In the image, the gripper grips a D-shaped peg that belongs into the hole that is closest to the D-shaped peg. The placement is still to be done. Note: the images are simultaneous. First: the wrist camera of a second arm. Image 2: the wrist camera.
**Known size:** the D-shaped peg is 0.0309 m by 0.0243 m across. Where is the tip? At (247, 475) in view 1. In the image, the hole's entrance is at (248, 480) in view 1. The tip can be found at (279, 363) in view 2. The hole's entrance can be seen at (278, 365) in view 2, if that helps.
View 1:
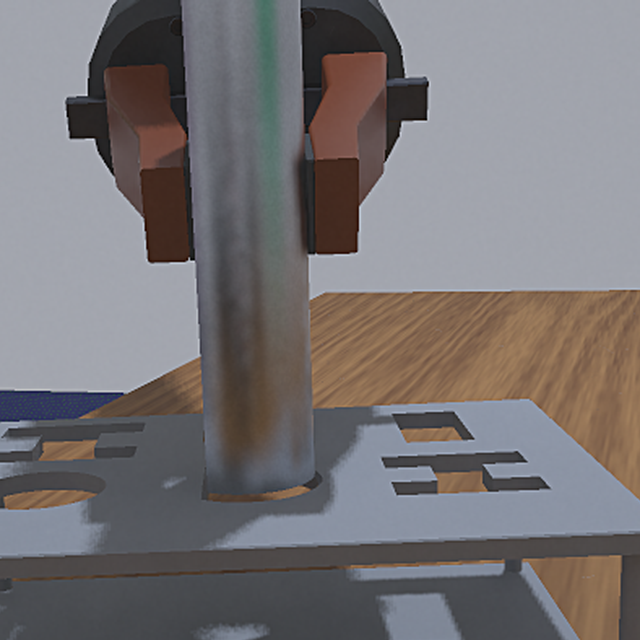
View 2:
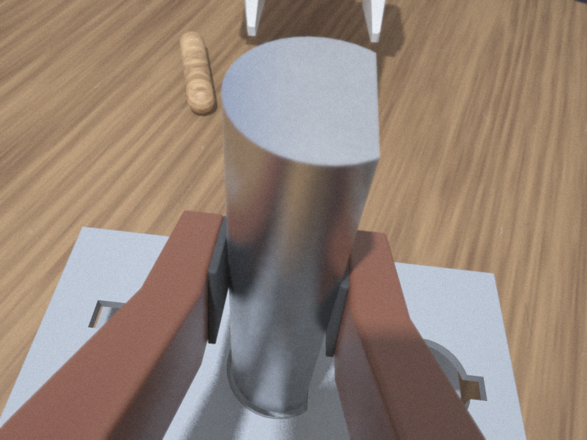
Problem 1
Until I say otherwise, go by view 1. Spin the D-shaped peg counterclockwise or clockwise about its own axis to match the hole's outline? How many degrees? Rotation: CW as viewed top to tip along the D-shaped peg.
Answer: 0°
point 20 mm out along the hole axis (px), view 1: (244, 395)
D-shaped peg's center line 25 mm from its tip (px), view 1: (242, 368)
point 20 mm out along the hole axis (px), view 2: (282, 340)
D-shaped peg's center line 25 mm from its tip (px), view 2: (284, 330)
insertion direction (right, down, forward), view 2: [-0.08, 0.61, 0.79]
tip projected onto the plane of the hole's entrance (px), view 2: (278, 365)
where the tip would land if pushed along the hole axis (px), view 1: (247, 481)
